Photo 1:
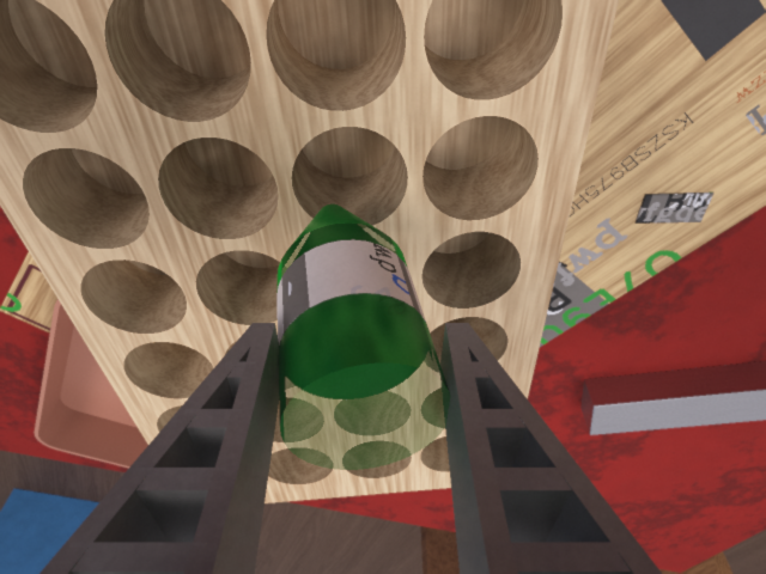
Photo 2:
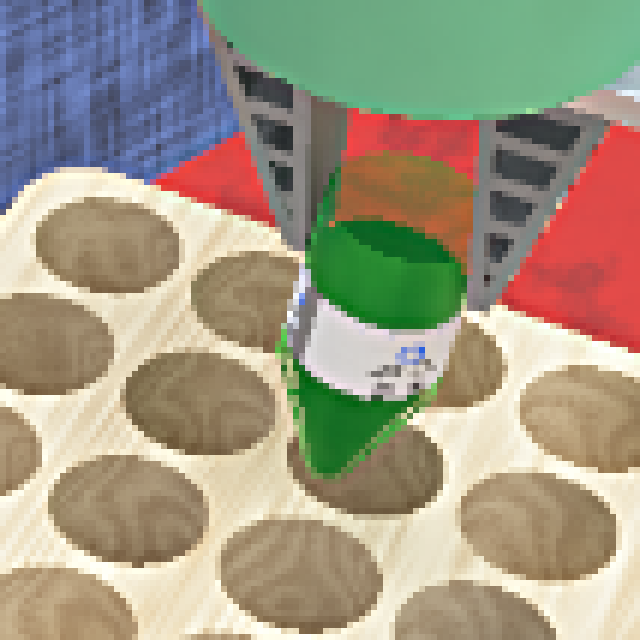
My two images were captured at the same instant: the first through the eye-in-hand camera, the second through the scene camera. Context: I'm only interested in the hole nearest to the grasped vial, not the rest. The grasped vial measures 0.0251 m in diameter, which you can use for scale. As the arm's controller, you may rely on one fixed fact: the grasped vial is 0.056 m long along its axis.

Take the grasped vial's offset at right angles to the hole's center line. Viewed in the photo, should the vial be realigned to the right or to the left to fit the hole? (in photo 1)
Right

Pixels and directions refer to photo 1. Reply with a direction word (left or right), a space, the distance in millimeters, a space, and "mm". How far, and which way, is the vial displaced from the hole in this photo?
left 4.2 mm

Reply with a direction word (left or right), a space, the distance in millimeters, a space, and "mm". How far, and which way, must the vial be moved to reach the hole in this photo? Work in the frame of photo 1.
right 4.2 mm

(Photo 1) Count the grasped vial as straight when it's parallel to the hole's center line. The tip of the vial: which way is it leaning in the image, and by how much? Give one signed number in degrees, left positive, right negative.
6°

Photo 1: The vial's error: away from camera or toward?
Away from the camera.

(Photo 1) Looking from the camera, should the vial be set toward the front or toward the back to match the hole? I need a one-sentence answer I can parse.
It should be set toward the front.
